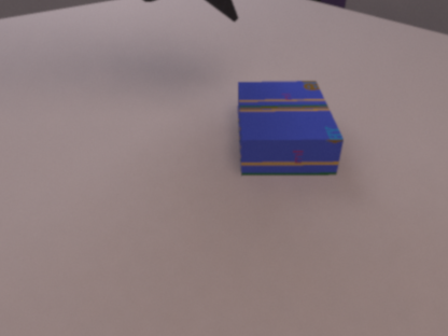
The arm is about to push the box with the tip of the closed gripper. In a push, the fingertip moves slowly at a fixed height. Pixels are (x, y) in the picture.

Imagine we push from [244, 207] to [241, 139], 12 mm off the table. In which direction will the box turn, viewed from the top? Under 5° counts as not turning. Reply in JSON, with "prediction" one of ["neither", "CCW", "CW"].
{"prediction": "CW"}
